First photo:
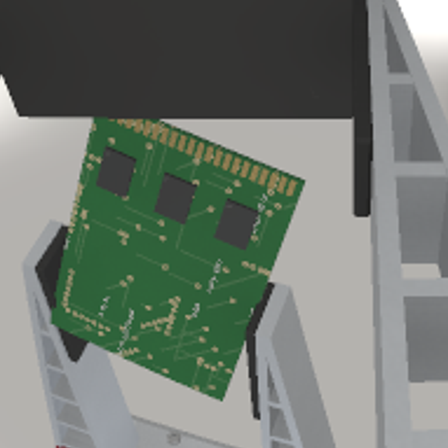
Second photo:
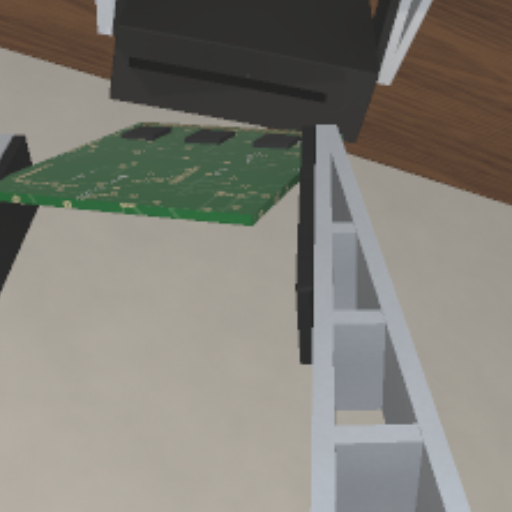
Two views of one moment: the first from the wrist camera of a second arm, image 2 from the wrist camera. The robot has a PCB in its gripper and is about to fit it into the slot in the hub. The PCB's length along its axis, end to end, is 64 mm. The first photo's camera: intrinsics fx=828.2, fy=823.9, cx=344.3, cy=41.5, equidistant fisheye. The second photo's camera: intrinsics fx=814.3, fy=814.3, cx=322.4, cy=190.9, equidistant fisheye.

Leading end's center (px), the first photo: [199, 138]
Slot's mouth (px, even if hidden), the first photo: [168, 83]
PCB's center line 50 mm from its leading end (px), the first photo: [146, 319]
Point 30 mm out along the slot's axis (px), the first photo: [189, 180]
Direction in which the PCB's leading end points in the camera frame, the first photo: [0.33, -0.89, -0.30]
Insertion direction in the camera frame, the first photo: [0.00, -0.73, -0.68]
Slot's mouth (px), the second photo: [228, 79]
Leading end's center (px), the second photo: [238, 130]
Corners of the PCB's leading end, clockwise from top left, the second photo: [143, 121], [340, 133], [340, 141], [143, 128]
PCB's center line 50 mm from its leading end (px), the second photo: [142, 184]
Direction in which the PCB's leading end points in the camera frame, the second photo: [0.21, -0.24, 0.95]
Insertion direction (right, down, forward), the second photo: [-0.01, -0.67, 0.74]
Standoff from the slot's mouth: 1.71 cm
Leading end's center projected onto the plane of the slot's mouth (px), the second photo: [243, 86]
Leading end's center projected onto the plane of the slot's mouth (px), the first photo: [188, 79]

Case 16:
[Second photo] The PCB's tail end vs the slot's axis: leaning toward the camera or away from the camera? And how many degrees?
Toward, 25 degrees

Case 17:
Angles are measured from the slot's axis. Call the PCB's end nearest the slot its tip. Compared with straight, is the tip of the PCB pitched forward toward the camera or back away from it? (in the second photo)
The tip is pitched back away from the camera.

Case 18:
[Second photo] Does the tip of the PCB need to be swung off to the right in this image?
No.

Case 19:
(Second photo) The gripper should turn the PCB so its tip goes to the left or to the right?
So the tip goes to the left.

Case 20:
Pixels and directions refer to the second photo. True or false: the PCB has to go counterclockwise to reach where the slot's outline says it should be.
False.

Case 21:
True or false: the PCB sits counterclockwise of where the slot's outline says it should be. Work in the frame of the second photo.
True.

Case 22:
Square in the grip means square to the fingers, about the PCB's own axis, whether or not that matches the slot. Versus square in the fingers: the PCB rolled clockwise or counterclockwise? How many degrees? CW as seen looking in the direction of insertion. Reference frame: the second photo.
Clockwise, 3 degrees
